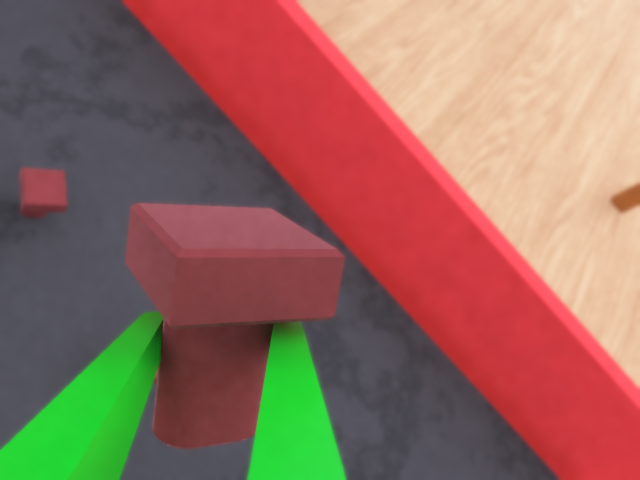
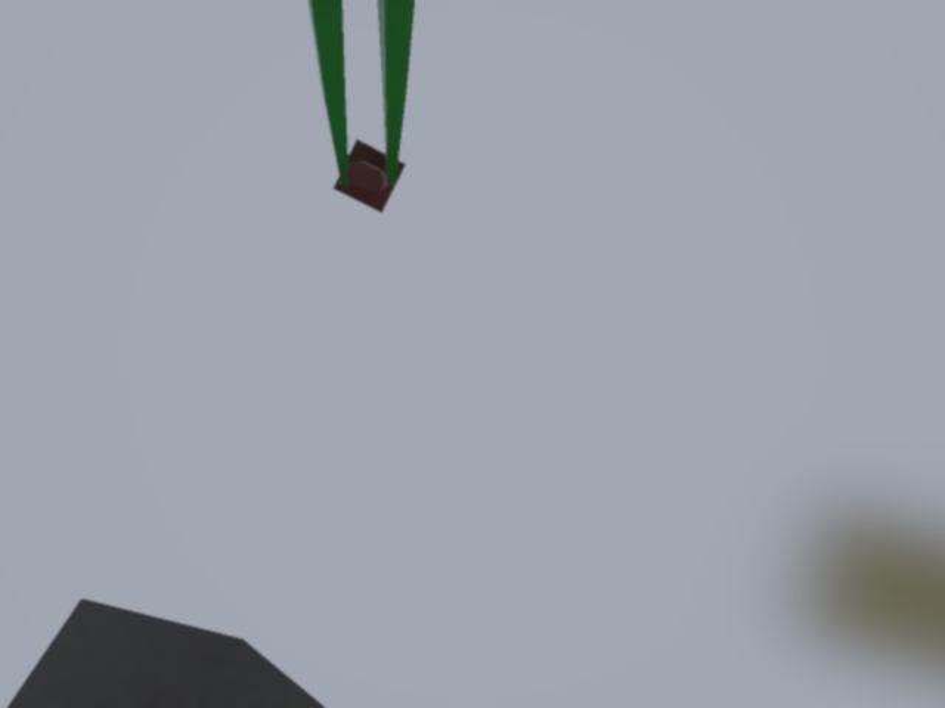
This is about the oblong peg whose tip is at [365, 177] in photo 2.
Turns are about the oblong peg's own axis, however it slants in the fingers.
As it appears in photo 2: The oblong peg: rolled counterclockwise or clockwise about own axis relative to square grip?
Clockwise
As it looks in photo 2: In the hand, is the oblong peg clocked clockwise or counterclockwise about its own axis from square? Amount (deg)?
29° clockwise
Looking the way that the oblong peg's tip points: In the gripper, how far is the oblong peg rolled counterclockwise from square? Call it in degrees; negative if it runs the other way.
29
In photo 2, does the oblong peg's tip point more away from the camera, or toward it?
Toward
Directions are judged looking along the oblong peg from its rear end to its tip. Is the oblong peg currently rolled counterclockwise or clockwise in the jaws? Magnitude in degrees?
29° counterclockwise
